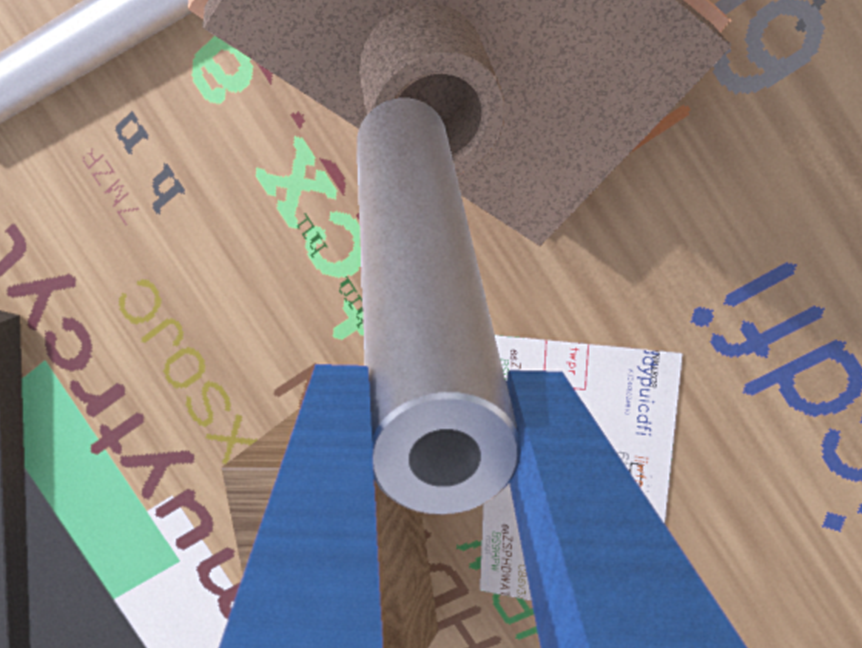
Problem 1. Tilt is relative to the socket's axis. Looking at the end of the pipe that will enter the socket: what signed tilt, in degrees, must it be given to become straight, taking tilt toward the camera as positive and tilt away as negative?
7.1°

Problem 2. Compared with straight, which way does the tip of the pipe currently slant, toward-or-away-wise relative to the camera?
Away from the camera

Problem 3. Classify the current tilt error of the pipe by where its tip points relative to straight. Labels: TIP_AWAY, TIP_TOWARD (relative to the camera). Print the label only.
TIP_AWAY

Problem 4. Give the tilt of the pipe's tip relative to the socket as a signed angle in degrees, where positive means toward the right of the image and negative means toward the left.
+1.5°

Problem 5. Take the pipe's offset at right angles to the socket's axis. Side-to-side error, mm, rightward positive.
-8.4 mm

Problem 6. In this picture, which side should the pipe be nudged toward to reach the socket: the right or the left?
It should be nudged toward the right.
